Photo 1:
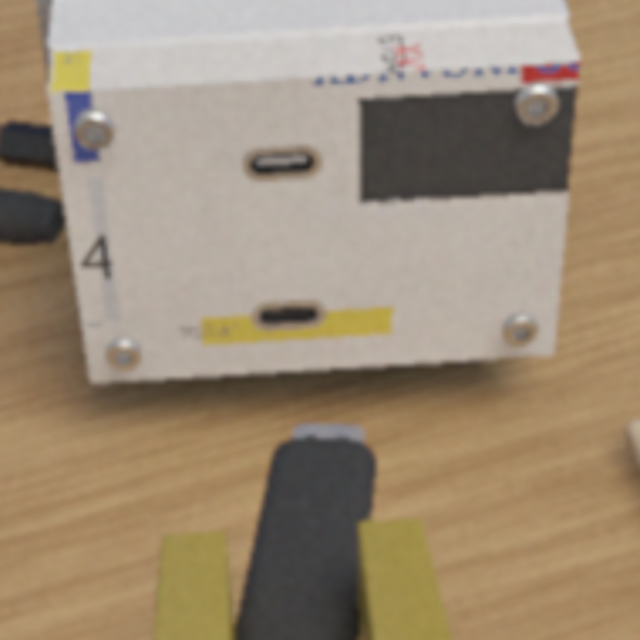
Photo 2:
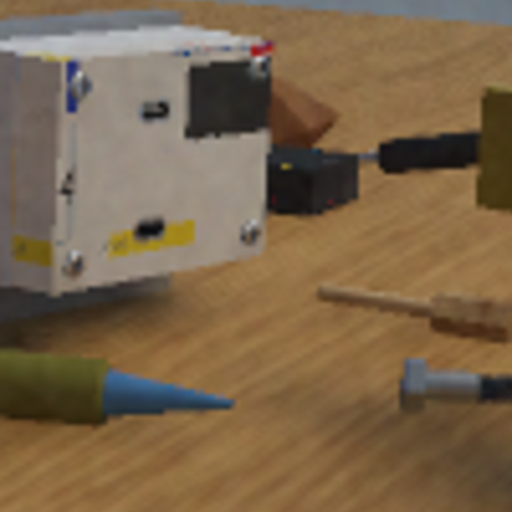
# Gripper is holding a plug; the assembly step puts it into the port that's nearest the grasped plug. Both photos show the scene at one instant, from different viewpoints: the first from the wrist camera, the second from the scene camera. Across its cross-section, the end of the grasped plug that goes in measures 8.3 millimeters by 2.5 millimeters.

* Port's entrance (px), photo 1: (282, 163)
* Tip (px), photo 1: (329, 433)
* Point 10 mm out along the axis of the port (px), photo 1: (286, 203)
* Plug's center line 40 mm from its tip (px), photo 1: (297, 632)
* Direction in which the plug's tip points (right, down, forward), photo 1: [0.10, -0.52, 0.85]
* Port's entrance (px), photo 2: (155, 111)
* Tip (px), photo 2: (370, 158)
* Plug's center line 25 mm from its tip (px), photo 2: (465, 149)
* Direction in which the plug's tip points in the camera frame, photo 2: [-0.65, 0.05, 0.76]
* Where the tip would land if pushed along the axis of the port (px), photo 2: (162, 124)
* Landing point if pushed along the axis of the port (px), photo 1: (301, 181)
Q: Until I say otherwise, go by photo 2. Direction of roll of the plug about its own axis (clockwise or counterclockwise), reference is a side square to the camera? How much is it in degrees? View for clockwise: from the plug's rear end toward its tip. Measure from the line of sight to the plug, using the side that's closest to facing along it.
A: Can't tell exactly from this view: somewhere between 34° clockwise and 14° counterclockwise. A closer look or another angle would help.
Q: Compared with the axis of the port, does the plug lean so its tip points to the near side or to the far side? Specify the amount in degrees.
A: Far side, 10°
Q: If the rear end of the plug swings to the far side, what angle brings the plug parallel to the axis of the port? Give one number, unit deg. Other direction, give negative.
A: 10
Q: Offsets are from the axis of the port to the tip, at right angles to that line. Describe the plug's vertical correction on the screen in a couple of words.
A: Move it up
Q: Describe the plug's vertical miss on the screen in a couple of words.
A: Too far down
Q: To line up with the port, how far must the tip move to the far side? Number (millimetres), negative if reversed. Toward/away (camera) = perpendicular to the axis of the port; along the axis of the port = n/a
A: -3
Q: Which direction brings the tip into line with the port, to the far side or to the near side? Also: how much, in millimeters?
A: Near side, 3 mm
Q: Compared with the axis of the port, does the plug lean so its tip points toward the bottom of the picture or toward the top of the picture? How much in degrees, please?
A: Down, 10°
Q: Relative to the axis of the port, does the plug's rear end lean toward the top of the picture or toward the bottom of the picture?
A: Up
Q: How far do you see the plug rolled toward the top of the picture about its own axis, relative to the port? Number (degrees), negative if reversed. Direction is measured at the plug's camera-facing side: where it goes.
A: 0
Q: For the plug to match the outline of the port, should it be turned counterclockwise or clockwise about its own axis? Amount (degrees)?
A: 0°
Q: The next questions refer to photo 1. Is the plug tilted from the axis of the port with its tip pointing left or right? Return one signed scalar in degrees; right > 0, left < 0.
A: 7
